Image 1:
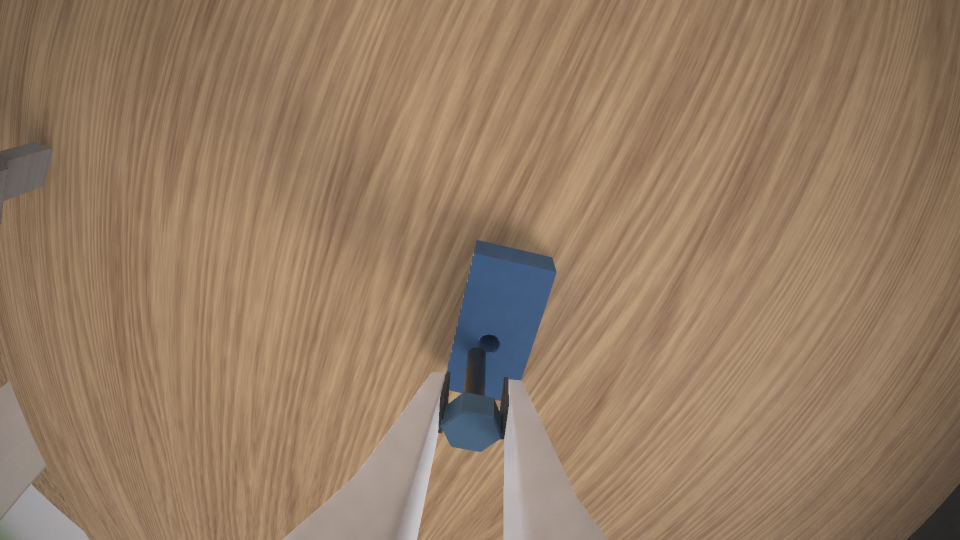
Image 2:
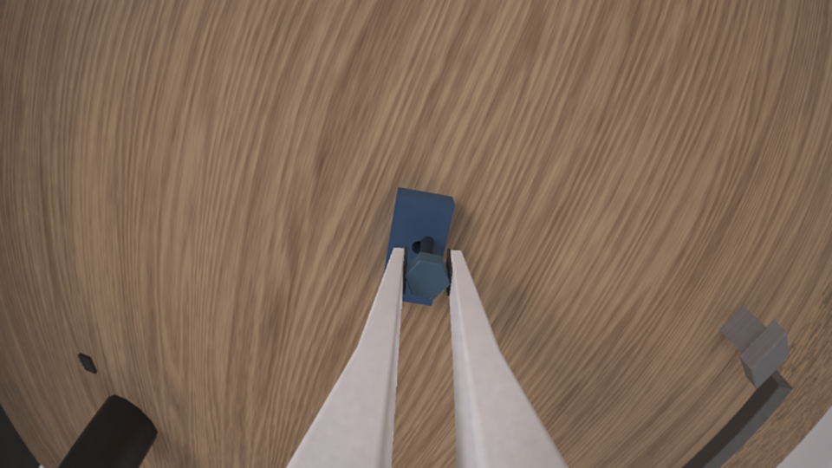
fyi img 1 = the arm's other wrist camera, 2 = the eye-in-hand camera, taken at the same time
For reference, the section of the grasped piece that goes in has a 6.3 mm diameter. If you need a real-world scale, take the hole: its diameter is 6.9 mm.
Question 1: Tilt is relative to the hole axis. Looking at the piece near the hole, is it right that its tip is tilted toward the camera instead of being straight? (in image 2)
No
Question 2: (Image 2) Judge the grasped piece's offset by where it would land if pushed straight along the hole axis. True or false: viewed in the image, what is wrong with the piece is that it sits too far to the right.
True
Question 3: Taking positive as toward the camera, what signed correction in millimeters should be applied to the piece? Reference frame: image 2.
-3.3 mm
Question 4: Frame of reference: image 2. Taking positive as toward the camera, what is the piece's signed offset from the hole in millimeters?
+3.3 mm
